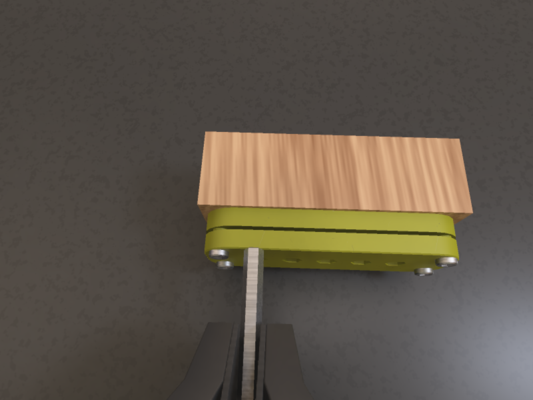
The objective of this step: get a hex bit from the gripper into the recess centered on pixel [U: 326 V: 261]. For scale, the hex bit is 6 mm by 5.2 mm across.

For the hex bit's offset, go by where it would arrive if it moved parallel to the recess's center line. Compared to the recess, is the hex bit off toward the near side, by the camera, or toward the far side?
Toward the near side, 16.7 mm.

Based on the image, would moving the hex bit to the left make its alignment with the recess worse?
Yes
